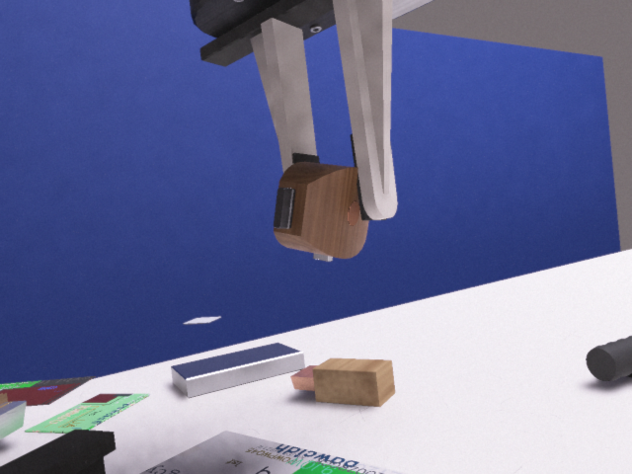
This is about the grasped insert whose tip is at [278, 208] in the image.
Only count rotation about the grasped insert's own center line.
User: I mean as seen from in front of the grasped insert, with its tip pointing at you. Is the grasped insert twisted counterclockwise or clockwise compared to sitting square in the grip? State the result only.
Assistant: Clockwise
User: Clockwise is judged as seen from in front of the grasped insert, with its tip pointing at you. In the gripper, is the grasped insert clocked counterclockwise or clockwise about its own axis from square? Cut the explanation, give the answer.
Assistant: Clockwise
